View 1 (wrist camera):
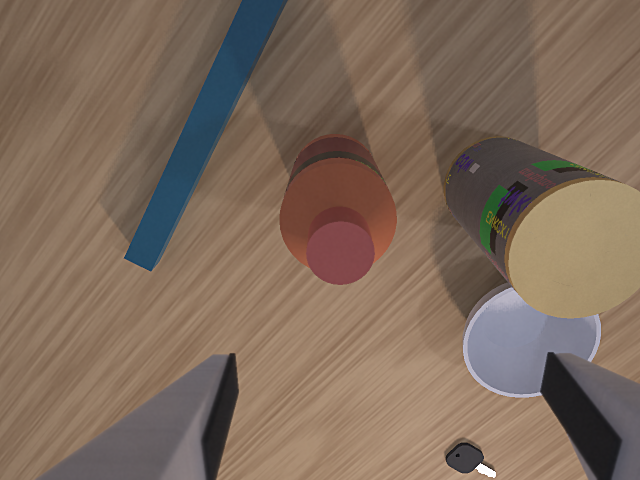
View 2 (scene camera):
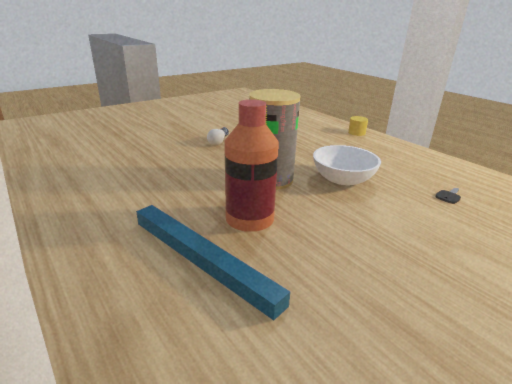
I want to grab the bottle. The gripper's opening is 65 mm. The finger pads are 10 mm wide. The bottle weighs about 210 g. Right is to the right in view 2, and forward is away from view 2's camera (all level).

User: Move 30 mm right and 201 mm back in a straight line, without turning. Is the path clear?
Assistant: Yes.
